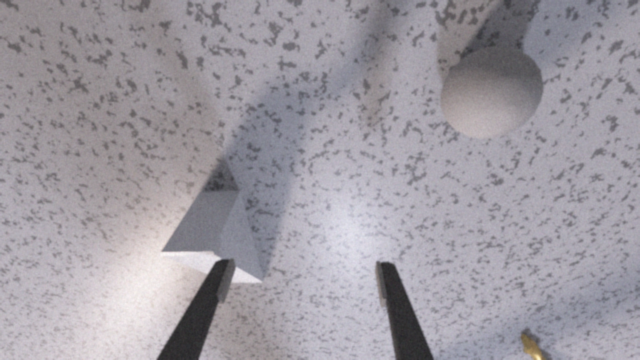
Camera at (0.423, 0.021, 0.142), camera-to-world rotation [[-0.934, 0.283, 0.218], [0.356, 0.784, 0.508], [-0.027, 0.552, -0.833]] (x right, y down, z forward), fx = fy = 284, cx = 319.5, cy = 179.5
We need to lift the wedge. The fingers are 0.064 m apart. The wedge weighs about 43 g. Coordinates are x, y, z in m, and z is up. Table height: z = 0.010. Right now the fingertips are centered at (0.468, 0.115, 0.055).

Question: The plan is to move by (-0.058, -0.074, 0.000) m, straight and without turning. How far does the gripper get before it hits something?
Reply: All the way

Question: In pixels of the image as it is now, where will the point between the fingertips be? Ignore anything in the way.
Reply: (395, 51)

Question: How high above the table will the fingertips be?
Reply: 0.045 m

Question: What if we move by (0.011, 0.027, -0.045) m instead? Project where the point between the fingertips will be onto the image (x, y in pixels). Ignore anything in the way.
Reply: (310, 238)

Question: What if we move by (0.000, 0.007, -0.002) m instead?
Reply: (310, 270)

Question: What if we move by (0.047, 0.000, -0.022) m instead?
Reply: (229, 250)

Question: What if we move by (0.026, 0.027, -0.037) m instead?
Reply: (288, 253)

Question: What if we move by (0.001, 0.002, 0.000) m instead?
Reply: (304, 267)

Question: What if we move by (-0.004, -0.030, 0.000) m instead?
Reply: (285, 213)

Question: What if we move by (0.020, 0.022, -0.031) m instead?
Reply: (291, 252)
